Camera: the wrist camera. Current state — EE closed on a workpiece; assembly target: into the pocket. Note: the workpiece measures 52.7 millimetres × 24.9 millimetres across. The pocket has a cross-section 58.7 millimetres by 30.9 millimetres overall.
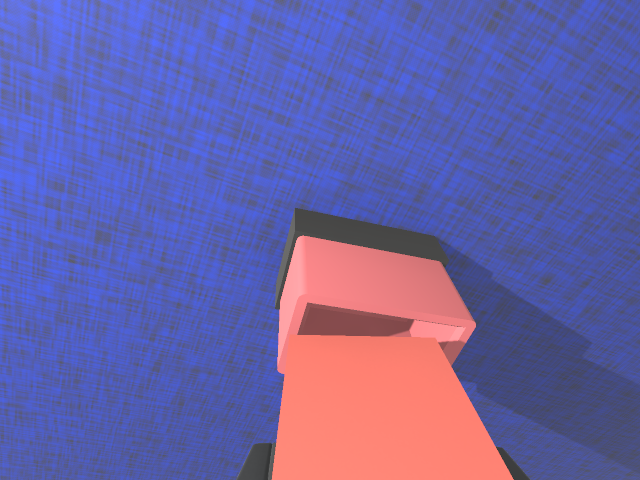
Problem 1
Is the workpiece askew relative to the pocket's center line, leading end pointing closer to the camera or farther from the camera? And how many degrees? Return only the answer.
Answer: 15° farther
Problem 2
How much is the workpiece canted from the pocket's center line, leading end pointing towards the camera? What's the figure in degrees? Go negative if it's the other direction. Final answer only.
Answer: -15
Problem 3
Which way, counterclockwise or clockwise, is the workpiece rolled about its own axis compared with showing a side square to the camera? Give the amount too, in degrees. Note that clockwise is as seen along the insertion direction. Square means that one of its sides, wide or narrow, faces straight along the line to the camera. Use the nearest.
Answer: 12° clockwise
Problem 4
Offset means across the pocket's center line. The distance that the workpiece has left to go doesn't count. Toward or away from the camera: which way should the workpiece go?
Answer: Away from the camera
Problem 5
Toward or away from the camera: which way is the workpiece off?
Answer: Toward the camera
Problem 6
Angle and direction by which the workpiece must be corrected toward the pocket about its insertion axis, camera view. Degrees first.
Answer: 12° clockwise
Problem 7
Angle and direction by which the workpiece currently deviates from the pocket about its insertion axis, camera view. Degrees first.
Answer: 12° counterclockwise
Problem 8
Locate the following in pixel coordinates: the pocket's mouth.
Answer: (374, 348)
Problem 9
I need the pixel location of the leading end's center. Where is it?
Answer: (360, 364)
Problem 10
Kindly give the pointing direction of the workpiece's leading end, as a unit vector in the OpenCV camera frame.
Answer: [-0.01, -0.29, 0.96]
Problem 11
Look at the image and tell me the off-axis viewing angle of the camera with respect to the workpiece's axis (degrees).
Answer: 36
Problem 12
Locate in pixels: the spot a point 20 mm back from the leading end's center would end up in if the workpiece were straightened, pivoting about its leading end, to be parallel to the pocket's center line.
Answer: (369, 413)
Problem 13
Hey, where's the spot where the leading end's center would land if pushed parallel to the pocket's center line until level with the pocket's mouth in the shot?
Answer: (357, 347)
